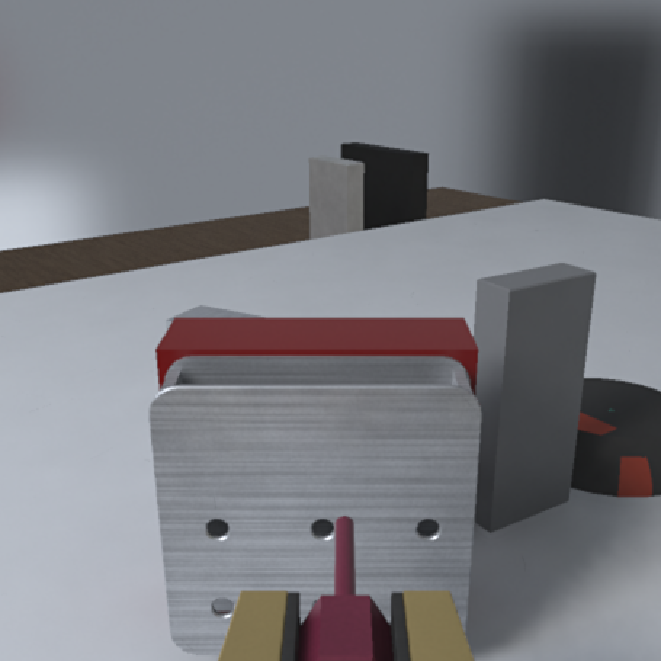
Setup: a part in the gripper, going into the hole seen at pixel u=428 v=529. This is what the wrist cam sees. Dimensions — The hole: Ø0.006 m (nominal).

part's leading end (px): (344, 524)
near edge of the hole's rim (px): (427, 519)
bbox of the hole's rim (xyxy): [417, 520, 439, 539]
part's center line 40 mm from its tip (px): (345, 641)
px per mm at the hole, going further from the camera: 3.2
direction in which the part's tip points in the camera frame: [0.00, -0.37, 0.93]
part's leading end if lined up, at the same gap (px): (436, 575)

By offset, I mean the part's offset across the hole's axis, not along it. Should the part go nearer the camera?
No

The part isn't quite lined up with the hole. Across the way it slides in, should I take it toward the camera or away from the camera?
away

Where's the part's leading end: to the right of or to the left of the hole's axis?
left

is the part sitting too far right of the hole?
no
